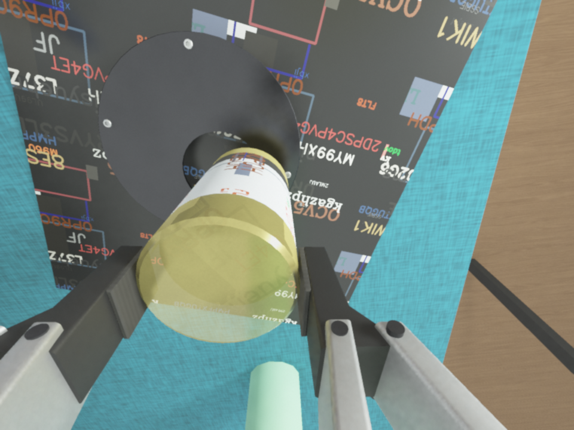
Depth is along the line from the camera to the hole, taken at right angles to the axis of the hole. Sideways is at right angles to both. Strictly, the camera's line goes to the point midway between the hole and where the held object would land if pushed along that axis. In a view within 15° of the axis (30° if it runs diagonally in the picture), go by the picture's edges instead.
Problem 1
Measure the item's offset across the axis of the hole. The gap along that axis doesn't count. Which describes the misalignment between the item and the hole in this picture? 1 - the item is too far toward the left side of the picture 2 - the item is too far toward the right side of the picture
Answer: 2
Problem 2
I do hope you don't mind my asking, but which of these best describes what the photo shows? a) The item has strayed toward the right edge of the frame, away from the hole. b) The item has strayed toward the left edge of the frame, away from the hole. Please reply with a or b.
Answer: a
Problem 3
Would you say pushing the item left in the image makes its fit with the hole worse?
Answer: No
